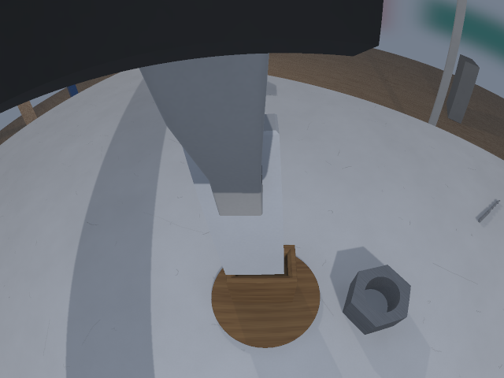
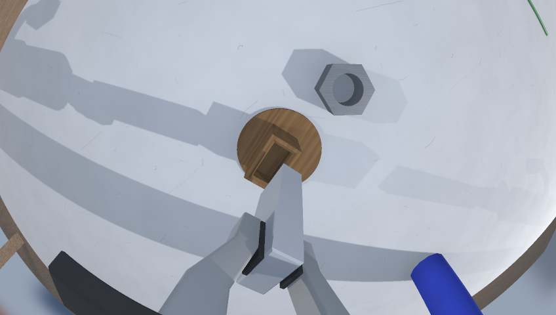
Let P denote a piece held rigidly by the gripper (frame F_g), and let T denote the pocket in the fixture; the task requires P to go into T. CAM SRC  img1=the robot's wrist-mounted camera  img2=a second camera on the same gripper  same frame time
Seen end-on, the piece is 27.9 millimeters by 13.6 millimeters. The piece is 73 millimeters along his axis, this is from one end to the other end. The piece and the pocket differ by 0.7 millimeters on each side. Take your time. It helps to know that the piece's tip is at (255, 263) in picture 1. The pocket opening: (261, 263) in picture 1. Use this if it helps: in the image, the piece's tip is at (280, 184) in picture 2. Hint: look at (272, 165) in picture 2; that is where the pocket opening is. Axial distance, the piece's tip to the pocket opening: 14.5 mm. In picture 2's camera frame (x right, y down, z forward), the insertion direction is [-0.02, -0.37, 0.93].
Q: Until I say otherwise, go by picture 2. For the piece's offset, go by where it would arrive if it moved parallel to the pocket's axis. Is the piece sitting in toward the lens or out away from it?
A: out
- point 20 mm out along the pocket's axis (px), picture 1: (261, 243)
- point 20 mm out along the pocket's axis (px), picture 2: (272, 178)
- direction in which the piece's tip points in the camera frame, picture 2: [0.08, -0.37, 0.93]
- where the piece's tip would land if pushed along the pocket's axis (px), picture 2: (279, 174)
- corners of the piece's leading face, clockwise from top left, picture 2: (284, 164), (299, 174), (277, 202), (262, 193)
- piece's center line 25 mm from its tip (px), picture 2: (277, 205)
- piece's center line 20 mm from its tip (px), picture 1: (250, 239)
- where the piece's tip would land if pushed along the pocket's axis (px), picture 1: (256, 276)
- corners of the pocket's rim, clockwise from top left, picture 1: (236, 251), (287, 251), (288, 274), (234, 274)
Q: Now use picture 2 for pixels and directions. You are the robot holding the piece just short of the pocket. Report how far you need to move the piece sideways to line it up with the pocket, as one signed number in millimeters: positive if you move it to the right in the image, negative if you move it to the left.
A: -5.2 mm
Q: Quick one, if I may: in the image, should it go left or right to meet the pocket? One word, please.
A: left
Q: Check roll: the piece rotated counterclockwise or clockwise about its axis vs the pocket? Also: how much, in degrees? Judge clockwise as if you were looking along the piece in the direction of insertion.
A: 0 degrees
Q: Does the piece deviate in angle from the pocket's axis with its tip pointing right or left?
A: right
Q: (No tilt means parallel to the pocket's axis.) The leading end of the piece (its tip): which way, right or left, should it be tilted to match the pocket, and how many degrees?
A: Left, 6°
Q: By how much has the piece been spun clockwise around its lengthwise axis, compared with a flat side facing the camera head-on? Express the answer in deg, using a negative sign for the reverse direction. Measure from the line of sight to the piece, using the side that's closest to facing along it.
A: 27
